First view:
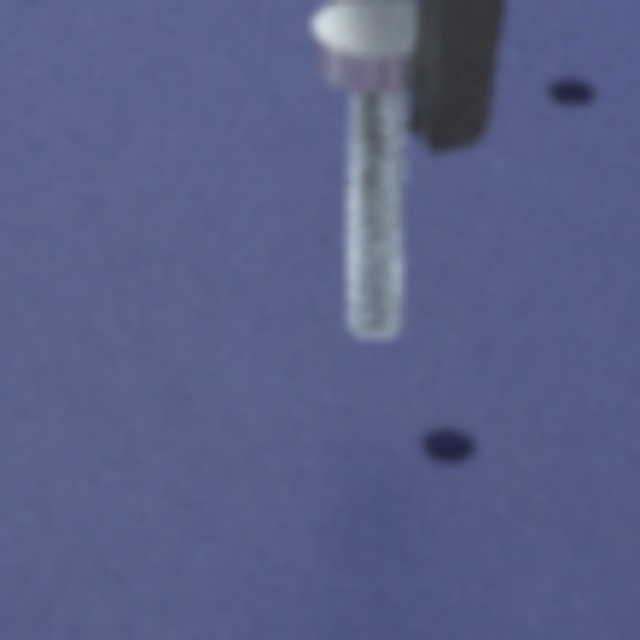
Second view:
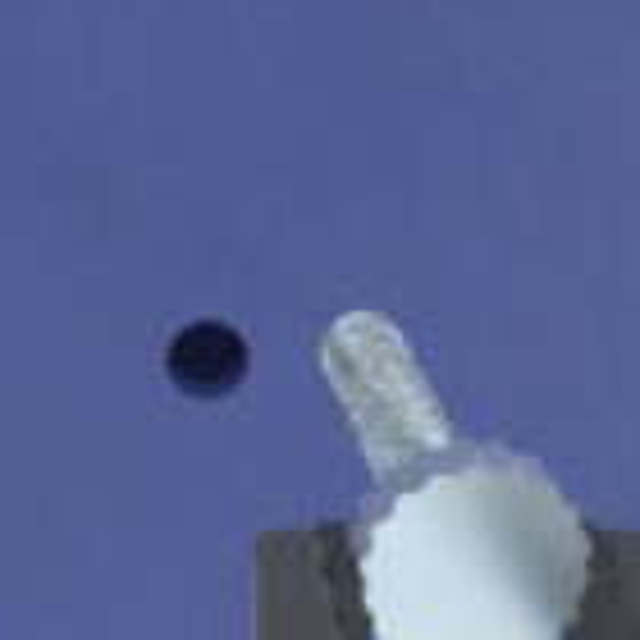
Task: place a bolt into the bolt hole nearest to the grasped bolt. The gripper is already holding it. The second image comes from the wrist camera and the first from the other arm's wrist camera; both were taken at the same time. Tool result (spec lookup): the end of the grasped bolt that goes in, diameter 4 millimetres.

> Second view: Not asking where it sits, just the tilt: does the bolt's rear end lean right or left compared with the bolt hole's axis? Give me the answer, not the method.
right
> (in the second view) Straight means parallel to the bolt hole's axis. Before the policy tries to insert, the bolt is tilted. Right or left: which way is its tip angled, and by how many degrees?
Left, 4.5 degrees
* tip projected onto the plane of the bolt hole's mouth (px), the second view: (346, 297)
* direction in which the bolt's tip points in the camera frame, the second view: [-0.08, -0.33, 0.94]
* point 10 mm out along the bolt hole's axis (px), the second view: (219, 432)
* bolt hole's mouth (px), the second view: (207, 360)
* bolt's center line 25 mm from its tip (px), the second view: (470, 562)
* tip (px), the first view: (374, 327)
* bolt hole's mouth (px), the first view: (448, 445)
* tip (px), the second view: (361, 349)
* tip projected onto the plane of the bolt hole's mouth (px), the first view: (370, 404)
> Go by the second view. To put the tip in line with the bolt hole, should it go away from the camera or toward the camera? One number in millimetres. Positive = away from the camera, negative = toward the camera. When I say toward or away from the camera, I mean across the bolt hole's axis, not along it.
1.7
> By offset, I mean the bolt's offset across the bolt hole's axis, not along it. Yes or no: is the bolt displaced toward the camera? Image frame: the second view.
Yes
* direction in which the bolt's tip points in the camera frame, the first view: [0.01, 0.86, 0.51]
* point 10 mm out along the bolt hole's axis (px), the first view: (455, 342)
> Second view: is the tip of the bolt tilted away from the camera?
no
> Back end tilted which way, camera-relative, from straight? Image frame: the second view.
Away from the camera.
